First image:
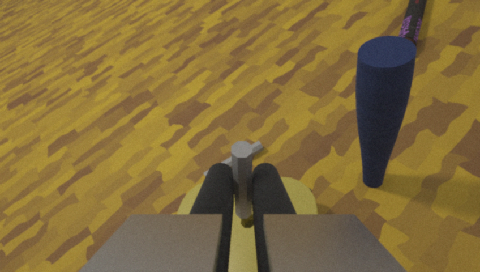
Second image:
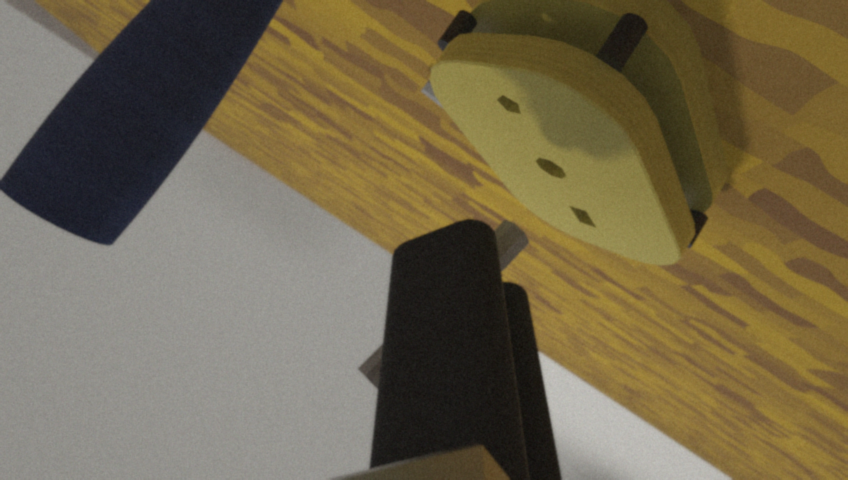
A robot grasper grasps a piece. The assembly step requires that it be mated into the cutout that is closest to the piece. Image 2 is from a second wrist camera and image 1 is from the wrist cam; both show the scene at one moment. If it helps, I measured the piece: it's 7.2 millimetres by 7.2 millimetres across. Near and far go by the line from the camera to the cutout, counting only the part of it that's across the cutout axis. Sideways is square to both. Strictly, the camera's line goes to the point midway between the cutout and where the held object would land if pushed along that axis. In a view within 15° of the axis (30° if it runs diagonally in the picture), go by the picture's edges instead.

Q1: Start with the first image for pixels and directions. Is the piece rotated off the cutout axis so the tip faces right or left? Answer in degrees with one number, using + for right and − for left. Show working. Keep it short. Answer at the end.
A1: Tip at (243, 211)
30 mm back along its center line: (242, 172)
If it were straight, that would be at (223, 175)
The difference has a component of 18.1 px right
At about 2.66 px/mm, that's 18.1 / 2.66 = 6.8 mm
Its rear end leans asin(6.8 / 30) = 13° that way, so its tip points left
Answer: -13
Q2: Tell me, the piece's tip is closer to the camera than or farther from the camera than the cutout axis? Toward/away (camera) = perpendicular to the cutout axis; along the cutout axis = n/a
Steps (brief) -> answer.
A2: The first image: tip at (243, 211), cutout at (248, 220)
The second image: tip at (515, 233), cutout at (550, 168)
Let g be the gap along the axis, d the offset away from the first image's camera, and s the offset to the right in the first image
s ≈ 0.4 mm
In the first image it looks 4.6 mm out along the axis: 0.48 g + 0.88 d = 4.6
In the second image it looks 15.7 mm out along the axis: 0.93 g + 0.34 d - 0.11 s = 15.7
Solving: g = 18.8 mm, d = -5.0 mm
Answer: closer
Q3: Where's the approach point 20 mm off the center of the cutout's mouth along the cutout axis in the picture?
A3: (237, 202)
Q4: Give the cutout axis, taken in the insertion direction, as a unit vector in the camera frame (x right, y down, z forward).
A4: [0.26, 0.64, 0.72]
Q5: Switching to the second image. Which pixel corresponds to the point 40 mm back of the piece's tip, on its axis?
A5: (384, 368)
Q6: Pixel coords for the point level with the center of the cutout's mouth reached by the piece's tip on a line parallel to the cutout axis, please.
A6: (559, 164)
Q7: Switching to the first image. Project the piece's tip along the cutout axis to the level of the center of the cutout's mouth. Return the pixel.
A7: (253, 228)
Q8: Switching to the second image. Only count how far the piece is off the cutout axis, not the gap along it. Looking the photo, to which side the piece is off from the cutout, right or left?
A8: Right
